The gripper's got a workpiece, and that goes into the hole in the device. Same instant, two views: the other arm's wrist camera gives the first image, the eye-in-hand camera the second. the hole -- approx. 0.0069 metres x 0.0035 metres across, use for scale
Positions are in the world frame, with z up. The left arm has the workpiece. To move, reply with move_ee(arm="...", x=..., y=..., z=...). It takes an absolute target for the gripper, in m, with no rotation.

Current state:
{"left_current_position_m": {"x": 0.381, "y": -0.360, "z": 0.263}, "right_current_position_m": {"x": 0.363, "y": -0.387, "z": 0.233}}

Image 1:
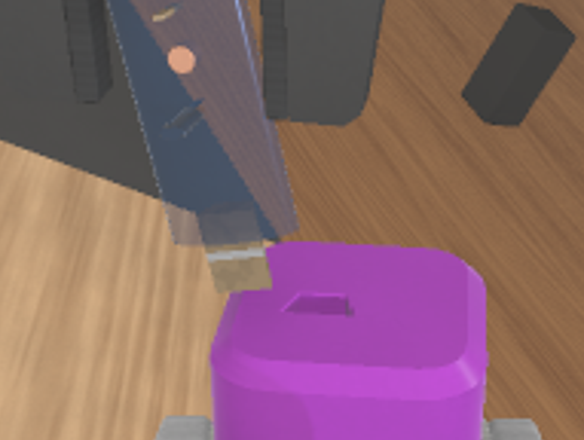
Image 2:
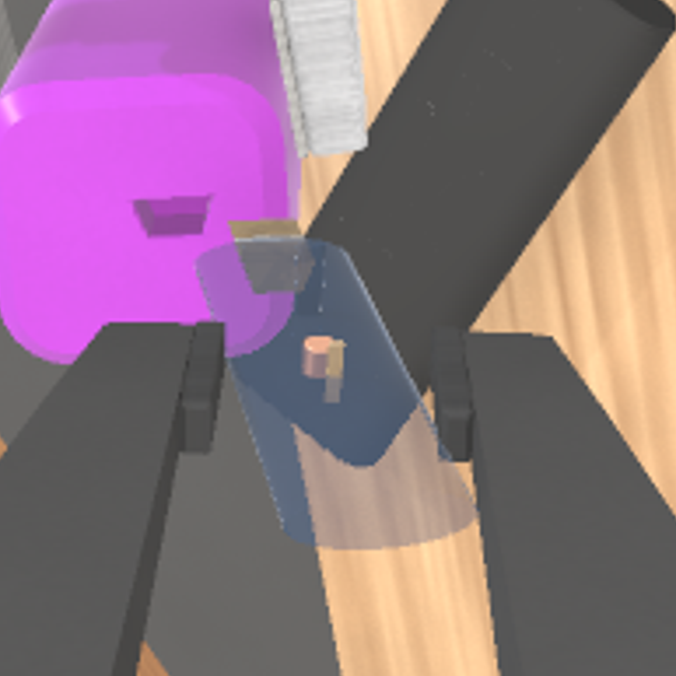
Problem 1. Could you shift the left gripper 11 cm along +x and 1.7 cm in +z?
move_ee(arm="left", x=0.491, y=-0.360, z=0.280)
